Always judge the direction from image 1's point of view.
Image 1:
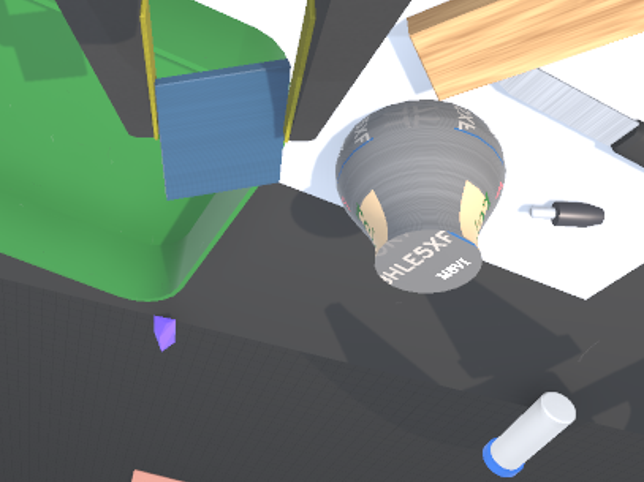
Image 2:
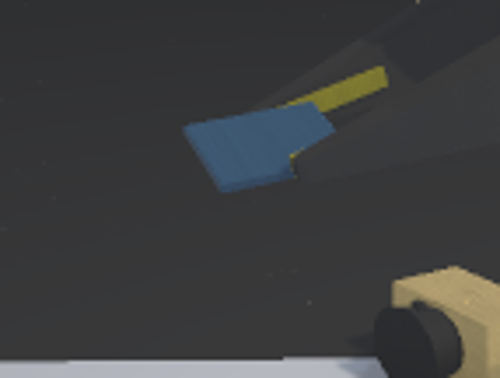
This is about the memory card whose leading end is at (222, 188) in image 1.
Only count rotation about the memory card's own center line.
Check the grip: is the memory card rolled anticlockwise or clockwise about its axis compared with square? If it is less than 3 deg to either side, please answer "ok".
Anticlockwise
